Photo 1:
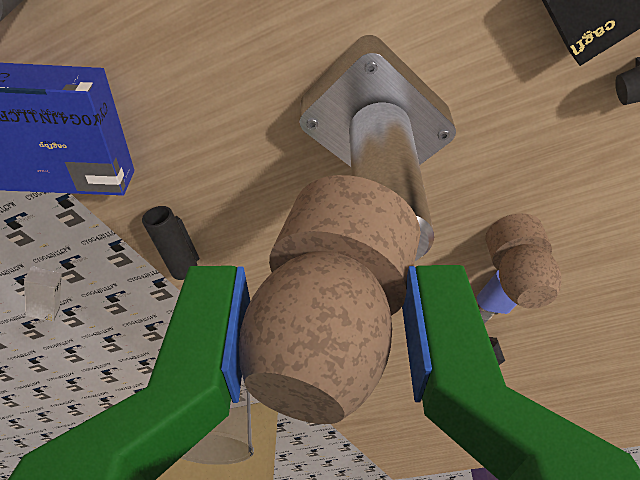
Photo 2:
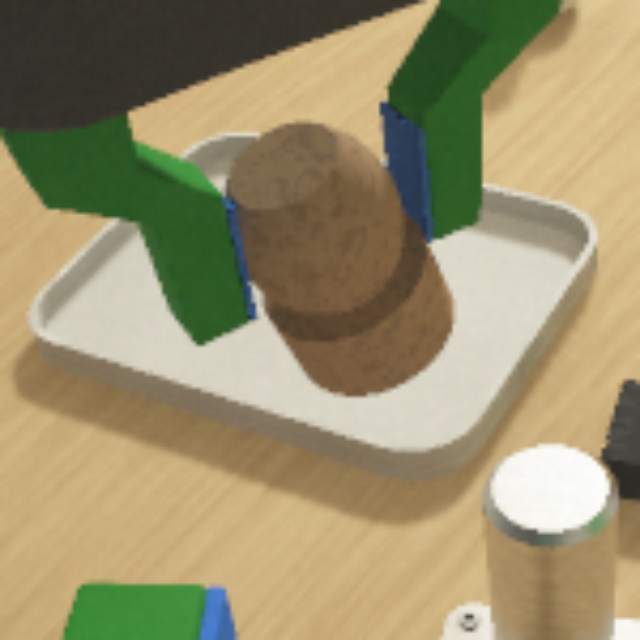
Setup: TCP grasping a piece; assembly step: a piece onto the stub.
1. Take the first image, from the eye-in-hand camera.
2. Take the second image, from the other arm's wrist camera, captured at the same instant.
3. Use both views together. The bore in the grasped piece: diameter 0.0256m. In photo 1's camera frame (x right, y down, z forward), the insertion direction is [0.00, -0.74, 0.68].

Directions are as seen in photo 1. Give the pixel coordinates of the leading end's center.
(355, 224)
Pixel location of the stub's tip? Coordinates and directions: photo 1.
(395, 245)
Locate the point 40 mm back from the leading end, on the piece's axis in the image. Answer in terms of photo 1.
(300, 380)
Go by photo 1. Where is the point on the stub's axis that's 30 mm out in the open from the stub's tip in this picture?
(406, 327)
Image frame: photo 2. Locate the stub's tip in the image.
(550, 487)
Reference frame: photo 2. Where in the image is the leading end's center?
(375, 327)
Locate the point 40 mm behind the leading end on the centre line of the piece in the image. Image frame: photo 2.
(291, 180)
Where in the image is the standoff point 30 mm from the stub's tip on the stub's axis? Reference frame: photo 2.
(547, 364)
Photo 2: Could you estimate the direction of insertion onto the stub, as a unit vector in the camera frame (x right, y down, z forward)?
[0.04, 0.65, 0.76]
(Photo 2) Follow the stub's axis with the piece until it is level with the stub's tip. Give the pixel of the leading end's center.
(387, 418)
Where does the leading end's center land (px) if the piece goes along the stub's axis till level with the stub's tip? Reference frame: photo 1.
(352, 163)
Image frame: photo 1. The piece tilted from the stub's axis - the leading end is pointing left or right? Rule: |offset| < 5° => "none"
Right
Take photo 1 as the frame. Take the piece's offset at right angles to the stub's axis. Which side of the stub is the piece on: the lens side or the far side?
the lens side
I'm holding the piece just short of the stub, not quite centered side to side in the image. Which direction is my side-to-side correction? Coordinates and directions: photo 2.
Rightward.
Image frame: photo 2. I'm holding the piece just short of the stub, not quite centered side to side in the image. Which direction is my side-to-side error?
Leftward.
